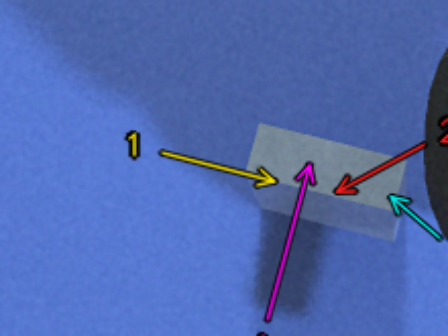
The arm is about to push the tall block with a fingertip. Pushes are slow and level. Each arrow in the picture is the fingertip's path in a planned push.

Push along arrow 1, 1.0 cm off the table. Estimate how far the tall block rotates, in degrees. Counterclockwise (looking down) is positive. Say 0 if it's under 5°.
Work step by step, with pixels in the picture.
The push goes from (161, 152) to (274, 181).
In the picture, it goes mostly right.
The center of mass is at (330, 185). Projected to the push's height, it's at (332, 197).
The push's line passes through the center of mass.
Pushing right, through the center of mass, slides it with almost no turn.
Answer: 0
